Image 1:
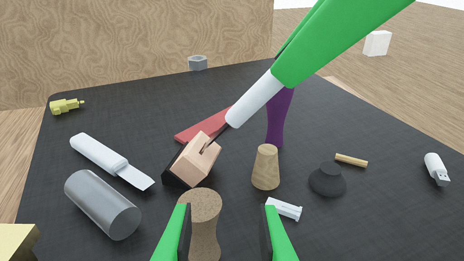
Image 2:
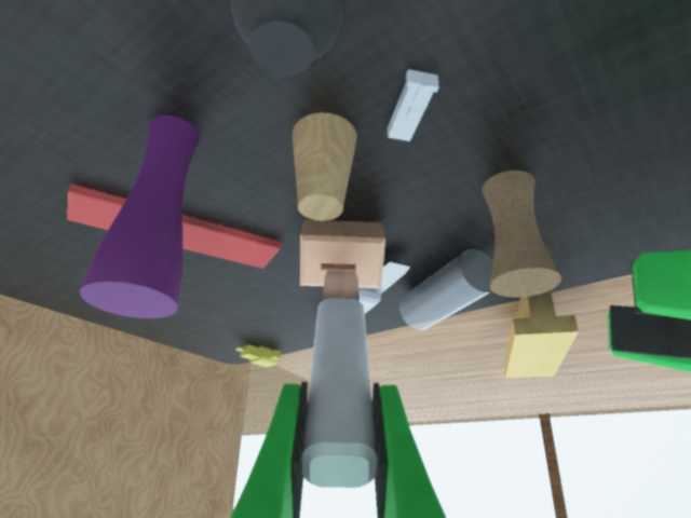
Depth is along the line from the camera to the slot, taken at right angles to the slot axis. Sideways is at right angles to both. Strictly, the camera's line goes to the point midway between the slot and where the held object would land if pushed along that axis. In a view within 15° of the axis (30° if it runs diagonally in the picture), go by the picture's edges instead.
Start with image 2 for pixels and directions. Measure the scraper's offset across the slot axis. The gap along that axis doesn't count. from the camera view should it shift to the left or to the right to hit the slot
to the left
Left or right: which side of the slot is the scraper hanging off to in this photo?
right
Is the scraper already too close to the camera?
No
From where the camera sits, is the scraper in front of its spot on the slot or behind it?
behind
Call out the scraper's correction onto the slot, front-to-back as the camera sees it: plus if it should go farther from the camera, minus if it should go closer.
-1 mm
